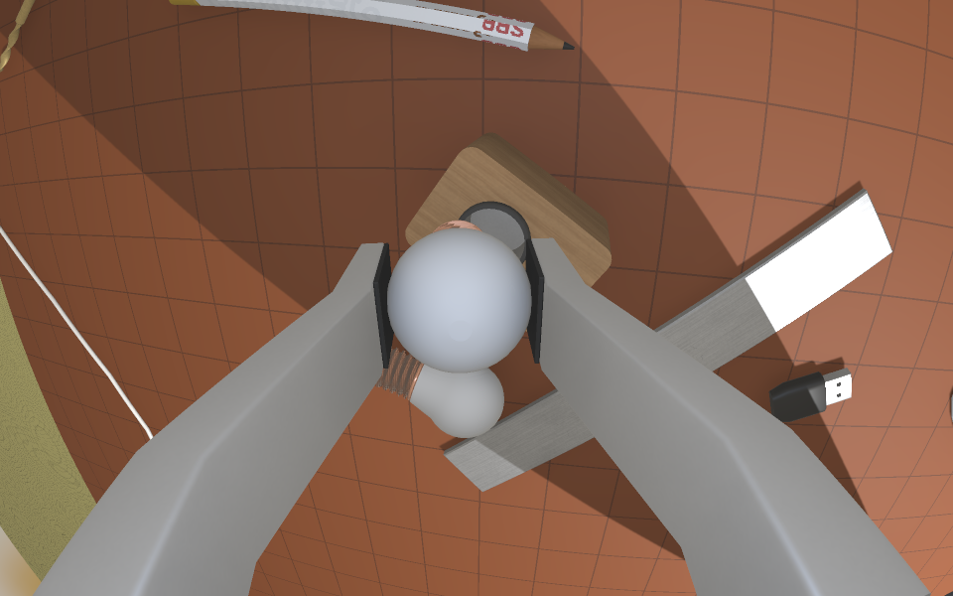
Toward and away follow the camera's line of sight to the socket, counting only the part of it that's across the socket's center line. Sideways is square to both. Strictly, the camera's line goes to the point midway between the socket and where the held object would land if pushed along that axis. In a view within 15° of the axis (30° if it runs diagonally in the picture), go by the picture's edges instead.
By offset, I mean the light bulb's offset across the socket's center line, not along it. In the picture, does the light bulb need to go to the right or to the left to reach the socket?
It needs to go to the right.

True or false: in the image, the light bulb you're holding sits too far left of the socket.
True

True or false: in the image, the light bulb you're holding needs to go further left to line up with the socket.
False

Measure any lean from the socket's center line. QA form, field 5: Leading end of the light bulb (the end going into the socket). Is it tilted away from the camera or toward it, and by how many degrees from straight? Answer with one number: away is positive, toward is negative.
10.2°

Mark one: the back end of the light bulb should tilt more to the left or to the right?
left
